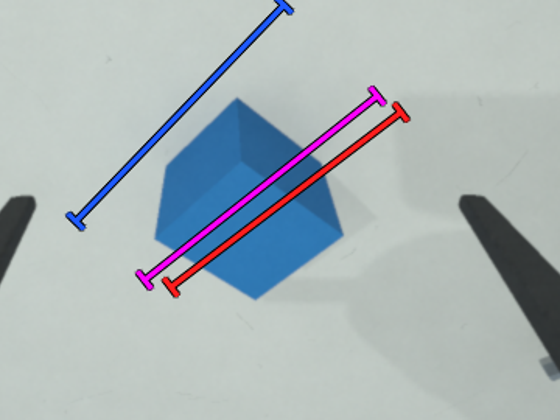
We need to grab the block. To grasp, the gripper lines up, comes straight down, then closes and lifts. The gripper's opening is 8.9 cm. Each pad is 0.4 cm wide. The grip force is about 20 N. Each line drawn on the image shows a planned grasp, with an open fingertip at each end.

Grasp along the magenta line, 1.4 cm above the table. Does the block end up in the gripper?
Yes
